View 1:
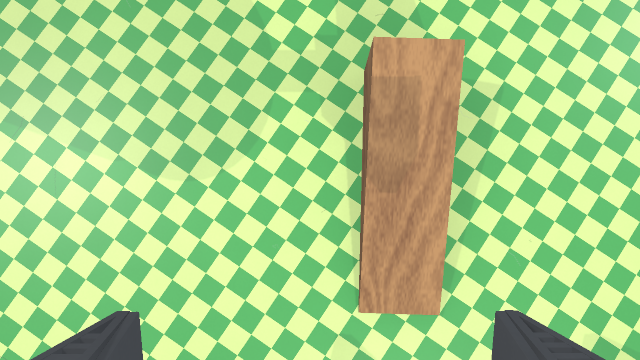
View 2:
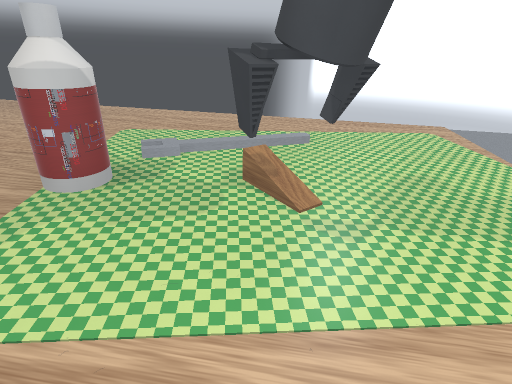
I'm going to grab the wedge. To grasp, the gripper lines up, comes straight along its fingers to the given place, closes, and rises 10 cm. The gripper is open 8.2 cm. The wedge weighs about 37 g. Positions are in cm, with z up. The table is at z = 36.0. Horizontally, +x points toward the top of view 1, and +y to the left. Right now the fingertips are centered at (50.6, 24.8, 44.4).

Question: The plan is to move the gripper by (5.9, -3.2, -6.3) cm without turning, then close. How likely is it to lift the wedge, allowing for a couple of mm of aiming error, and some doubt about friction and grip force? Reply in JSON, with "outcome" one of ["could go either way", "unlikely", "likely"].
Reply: {"outcome": "likely"}

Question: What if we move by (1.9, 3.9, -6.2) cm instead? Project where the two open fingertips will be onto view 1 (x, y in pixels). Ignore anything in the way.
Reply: (91, 251) and (323, 251)
